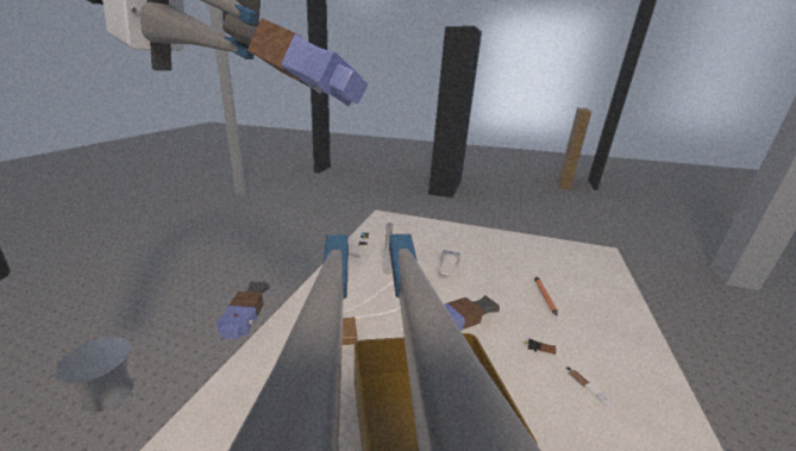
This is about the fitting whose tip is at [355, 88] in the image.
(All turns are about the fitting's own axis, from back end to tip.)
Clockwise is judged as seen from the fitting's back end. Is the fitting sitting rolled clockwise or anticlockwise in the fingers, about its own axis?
Anticlockwise
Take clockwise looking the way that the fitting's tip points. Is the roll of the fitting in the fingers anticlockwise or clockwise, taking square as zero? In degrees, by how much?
Anticlockwise, 24°
